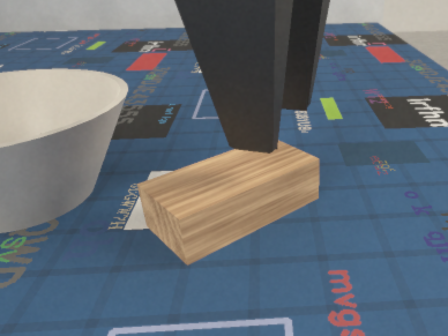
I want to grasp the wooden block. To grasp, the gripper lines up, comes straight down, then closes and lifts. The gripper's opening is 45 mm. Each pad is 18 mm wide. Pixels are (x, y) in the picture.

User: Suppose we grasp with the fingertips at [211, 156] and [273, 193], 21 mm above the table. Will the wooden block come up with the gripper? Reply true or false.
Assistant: false
